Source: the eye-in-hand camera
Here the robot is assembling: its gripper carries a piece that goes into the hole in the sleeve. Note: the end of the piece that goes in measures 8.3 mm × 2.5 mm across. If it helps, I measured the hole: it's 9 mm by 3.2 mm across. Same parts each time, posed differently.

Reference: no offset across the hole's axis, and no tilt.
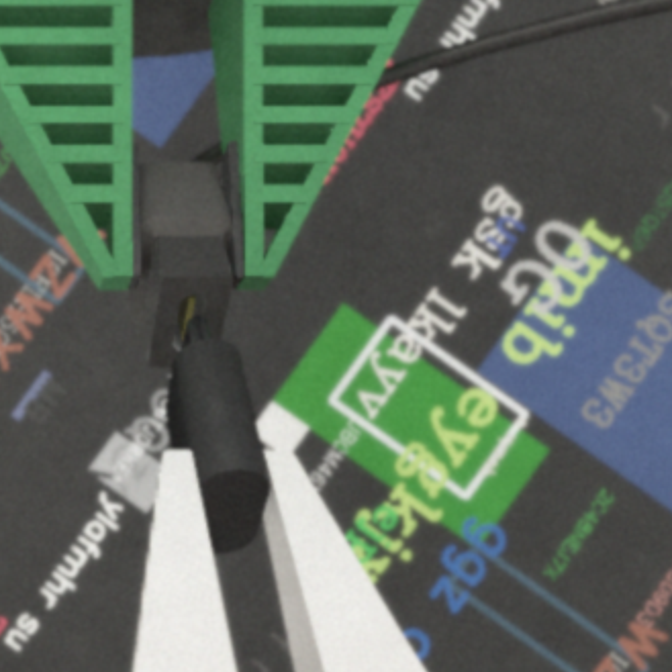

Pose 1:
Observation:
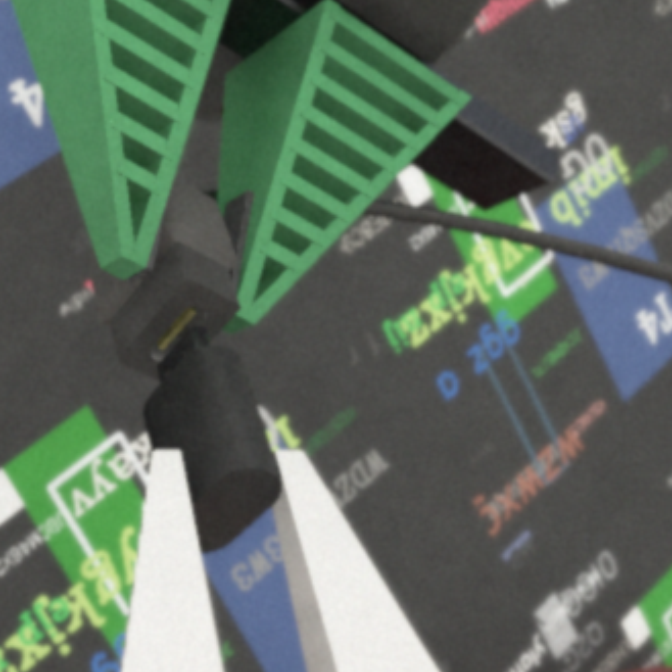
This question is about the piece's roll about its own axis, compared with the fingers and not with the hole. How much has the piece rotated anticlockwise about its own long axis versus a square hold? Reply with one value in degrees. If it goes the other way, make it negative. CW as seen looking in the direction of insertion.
-31

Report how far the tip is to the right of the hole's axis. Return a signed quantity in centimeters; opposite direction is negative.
-0.01
